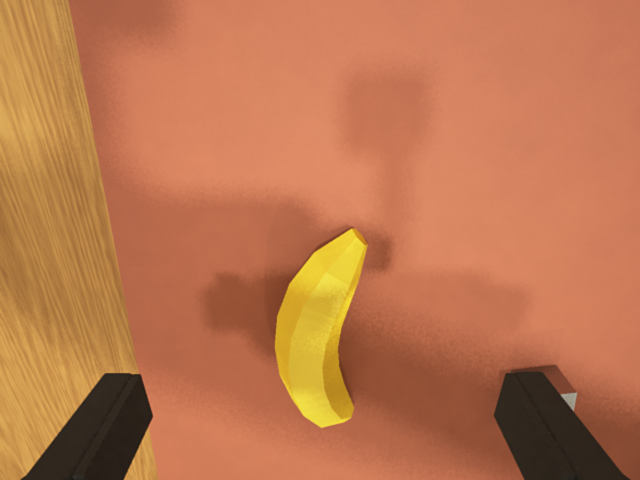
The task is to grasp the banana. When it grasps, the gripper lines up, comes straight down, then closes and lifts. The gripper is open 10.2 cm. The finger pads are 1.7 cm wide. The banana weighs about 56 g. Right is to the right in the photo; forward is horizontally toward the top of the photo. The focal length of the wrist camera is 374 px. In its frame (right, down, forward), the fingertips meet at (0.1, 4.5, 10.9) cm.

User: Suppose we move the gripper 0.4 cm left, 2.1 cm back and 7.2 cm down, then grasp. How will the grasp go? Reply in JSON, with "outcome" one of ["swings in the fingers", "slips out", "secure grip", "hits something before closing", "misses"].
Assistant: {"outcome": "secure grip"}
